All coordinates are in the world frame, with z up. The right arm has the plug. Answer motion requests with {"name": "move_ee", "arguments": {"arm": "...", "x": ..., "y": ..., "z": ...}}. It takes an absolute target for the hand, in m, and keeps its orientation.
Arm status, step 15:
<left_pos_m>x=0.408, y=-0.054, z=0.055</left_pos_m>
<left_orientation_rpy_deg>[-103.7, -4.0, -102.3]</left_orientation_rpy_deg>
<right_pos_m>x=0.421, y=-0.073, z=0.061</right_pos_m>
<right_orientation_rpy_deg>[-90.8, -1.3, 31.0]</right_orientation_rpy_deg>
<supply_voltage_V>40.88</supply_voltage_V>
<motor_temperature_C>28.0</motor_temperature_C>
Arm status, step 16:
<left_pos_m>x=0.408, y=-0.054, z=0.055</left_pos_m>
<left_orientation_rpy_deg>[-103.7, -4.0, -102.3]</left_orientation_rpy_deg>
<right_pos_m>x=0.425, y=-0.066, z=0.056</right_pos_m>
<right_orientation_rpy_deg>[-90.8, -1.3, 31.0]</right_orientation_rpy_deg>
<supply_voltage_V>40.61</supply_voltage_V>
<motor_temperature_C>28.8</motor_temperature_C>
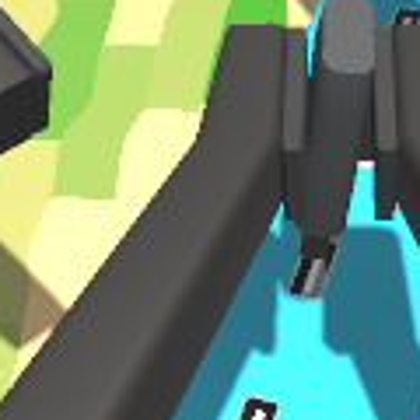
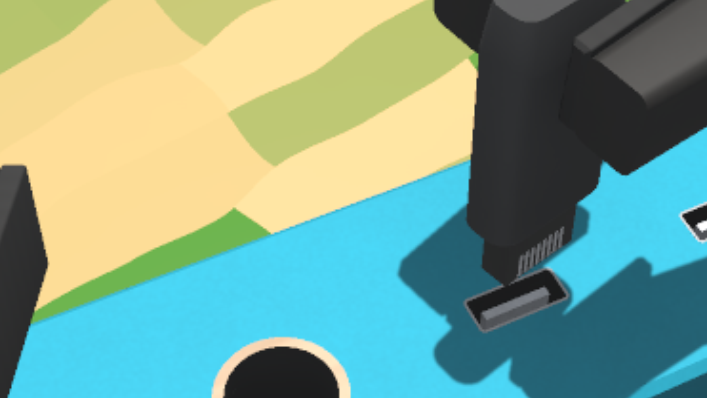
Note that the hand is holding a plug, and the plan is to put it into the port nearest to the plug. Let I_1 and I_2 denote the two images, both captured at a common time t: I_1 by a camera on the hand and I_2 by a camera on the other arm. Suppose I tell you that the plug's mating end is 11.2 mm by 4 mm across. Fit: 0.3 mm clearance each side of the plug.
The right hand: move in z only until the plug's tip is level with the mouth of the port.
{"name": "move_ee", "arguments": {"arm": "right", "x": 0.425, "y": -0.066, "z": 0.047}}
